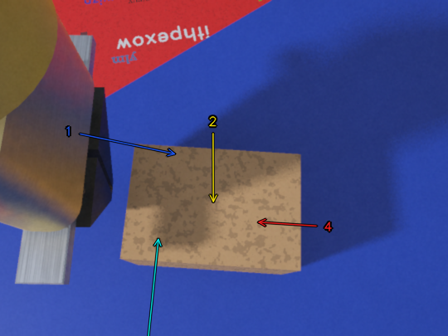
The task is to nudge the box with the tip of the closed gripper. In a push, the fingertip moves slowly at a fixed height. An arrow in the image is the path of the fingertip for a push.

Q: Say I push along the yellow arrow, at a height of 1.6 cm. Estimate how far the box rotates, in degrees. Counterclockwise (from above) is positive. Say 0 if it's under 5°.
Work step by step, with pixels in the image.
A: The push goes from [213, 133] to [213, 201].
In the image, it goes mostly down.
The center of mass is at [213, 213].
The push's line passes through the center of mass.
Pushing down, through the center of mass, slides it with almost no turn.
Answer: 0
